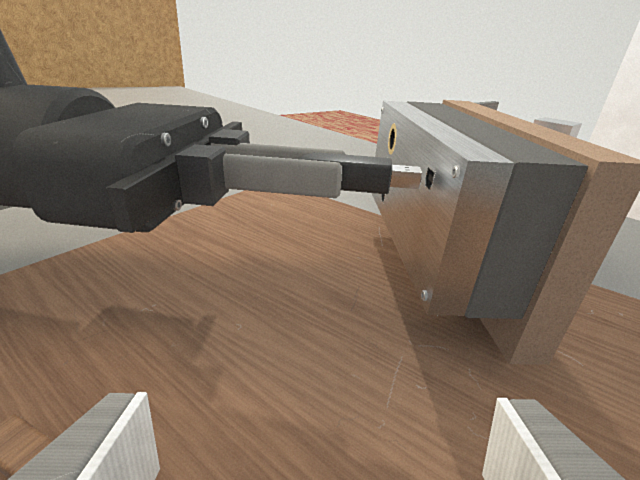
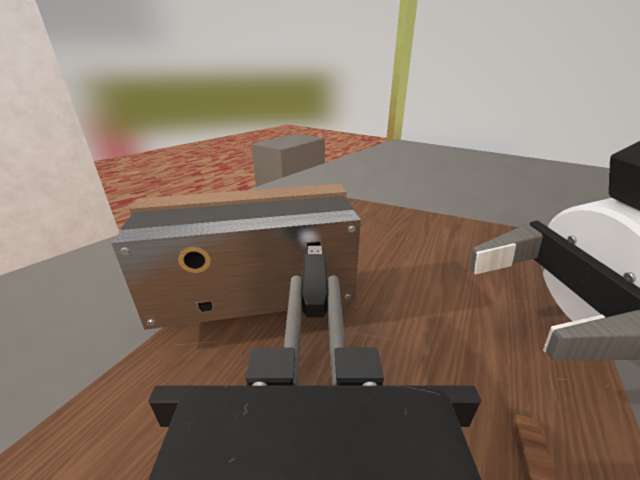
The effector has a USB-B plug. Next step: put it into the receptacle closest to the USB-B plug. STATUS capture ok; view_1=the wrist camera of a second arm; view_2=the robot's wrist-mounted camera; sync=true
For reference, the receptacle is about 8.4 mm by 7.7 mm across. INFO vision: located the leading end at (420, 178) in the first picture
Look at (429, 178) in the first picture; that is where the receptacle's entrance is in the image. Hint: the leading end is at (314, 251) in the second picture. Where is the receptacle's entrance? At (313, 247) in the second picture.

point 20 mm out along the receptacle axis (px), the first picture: (381, 176)
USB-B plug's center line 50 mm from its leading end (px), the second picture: (314, 309)
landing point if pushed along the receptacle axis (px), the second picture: (313, 247)
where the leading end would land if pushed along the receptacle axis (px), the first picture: (429, 178)

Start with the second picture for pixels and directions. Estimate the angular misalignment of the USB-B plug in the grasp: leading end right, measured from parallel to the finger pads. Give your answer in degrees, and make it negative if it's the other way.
0

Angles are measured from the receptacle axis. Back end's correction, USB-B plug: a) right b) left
a

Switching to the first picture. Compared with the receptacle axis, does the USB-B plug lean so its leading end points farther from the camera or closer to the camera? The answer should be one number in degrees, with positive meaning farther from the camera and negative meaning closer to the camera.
-11

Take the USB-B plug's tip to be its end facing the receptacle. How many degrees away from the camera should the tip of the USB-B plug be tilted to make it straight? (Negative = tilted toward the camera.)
11°

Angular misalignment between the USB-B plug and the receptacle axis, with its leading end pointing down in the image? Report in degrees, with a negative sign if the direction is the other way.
2

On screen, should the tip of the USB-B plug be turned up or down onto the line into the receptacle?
up
